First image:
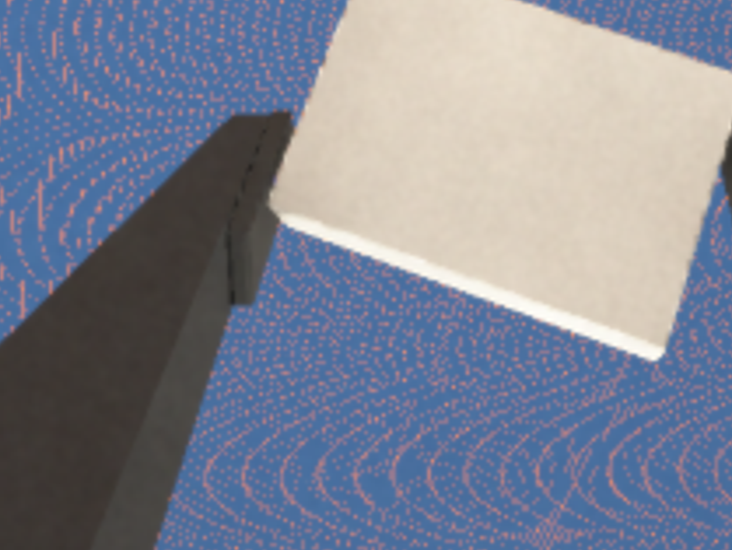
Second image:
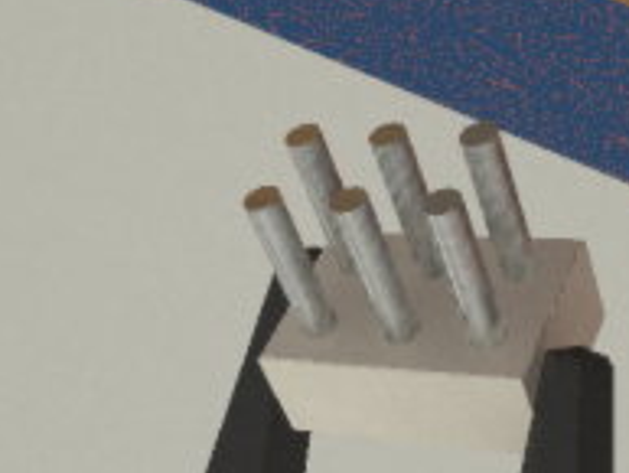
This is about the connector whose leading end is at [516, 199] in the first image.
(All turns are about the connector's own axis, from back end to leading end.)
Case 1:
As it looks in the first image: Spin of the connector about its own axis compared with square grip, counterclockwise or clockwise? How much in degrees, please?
clockwise, 19.2°
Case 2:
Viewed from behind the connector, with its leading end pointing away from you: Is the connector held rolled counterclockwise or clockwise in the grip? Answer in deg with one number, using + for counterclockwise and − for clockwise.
-19.2
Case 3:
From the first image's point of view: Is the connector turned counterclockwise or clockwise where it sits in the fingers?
clockwise
